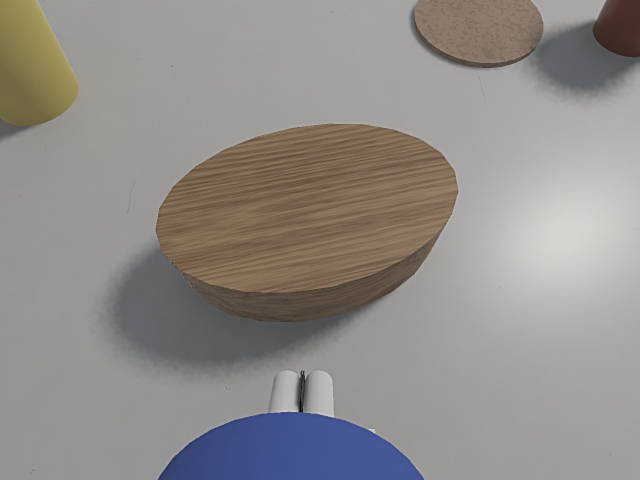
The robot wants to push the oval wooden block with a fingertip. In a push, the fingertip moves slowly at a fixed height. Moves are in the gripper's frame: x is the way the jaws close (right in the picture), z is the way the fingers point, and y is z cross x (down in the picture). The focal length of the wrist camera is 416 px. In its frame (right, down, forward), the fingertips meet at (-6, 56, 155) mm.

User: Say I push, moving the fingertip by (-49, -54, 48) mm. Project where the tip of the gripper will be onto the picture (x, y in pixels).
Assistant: (197, 218)

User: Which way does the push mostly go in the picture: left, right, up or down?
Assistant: up

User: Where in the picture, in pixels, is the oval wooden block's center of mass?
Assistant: (311, 223)

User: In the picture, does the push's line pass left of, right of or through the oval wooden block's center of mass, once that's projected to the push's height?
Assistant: Left of it

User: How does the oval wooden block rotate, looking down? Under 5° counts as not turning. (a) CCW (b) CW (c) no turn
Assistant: b
